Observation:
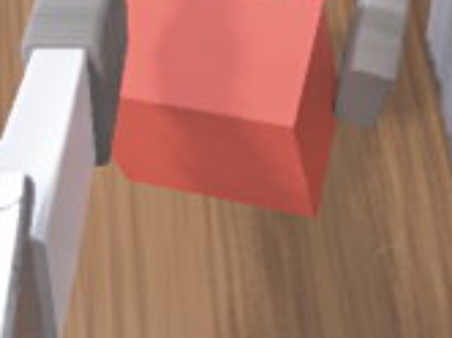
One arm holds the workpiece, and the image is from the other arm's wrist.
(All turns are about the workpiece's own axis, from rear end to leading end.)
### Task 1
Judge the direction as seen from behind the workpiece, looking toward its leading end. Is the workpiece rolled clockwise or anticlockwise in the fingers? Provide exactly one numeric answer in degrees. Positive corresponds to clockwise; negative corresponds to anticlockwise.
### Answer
16
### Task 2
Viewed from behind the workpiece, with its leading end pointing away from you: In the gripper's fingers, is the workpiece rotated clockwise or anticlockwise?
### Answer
Clockwise
